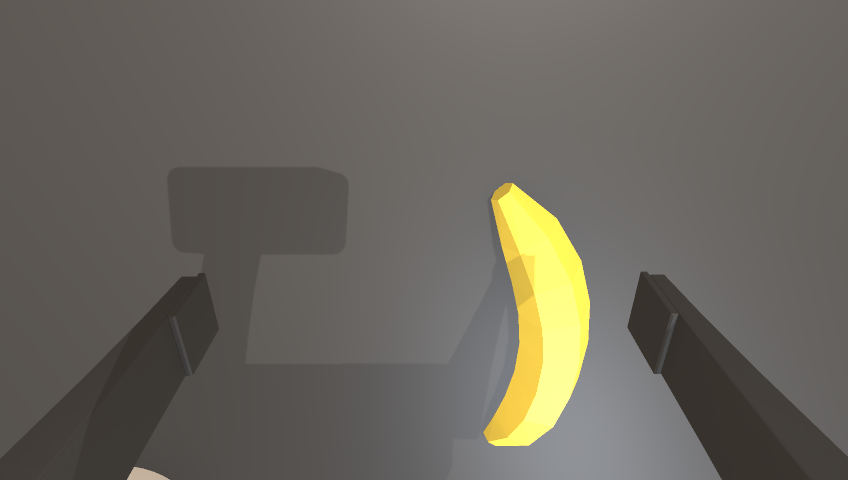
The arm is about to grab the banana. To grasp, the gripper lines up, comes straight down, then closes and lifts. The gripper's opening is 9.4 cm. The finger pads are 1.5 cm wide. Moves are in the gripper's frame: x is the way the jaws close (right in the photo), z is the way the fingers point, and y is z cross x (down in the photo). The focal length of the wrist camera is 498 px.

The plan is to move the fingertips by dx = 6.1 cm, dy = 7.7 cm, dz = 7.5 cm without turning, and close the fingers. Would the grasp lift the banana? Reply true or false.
true

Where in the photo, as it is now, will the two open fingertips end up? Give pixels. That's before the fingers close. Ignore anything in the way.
(456, 345) and (674, 344)
